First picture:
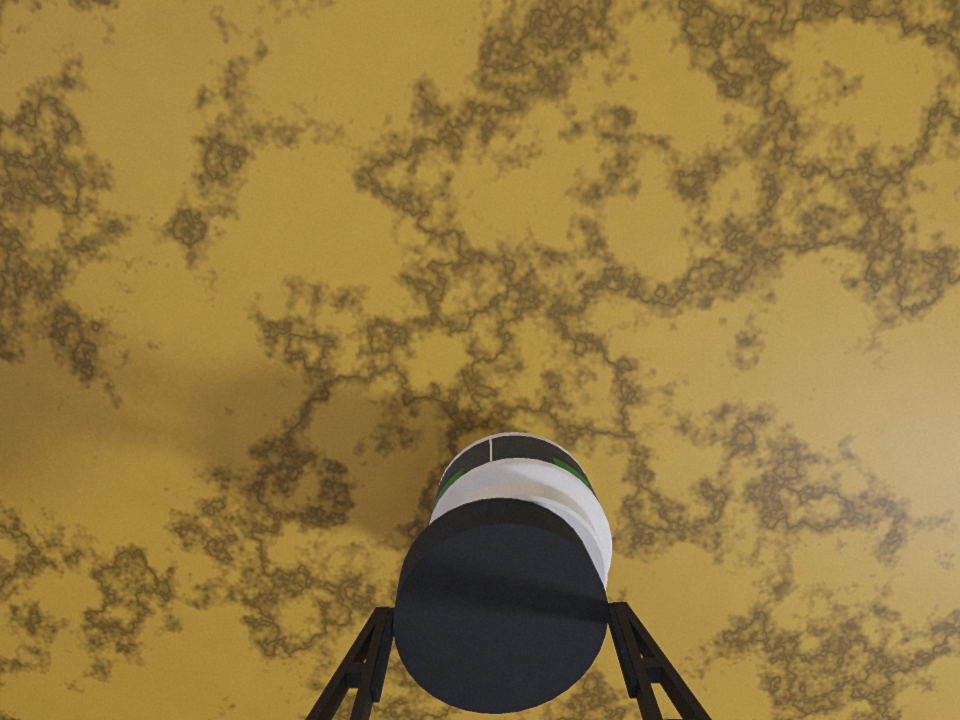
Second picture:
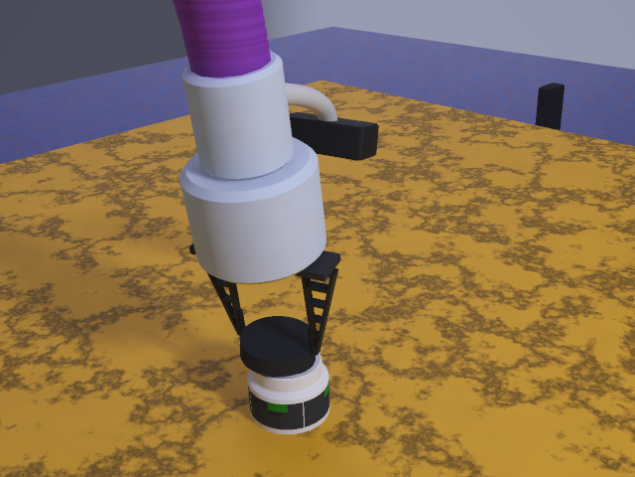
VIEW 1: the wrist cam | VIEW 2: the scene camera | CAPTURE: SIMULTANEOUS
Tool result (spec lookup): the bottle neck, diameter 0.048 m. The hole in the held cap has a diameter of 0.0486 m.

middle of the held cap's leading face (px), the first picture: (496,587)
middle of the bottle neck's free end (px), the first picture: (521,577)
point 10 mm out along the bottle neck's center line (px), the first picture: (524,601)
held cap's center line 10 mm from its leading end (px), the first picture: (500,613)
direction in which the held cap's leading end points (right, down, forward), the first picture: [-0.06, -0.19, 0.98]
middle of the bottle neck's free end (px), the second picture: (287,359)
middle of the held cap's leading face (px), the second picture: (278,353)
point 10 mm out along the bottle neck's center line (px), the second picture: (286,347)
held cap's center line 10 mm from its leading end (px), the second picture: (278,341)
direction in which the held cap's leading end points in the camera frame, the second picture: [-0.02, 0.88, 0.48]
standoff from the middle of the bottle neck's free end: 3 mm
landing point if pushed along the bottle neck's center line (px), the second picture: (278,357)
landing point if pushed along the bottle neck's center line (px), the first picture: (496,579)
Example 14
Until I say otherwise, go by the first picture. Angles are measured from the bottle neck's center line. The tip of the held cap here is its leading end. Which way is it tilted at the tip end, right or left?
left
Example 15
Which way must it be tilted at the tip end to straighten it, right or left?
right
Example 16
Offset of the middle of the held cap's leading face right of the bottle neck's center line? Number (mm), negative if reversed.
-7
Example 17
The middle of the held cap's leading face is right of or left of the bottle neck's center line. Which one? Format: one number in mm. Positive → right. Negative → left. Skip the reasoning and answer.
-7
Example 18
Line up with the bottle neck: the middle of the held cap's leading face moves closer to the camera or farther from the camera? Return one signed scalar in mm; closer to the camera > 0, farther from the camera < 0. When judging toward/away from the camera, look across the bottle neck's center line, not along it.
0
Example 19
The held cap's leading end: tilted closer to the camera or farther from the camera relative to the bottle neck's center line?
closer
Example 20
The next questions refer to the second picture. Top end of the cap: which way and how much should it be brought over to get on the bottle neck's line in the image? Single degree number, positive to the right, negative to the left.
-3°
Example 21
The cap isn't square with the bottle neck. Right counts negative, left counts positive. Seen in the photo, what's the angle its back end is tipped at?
-3°
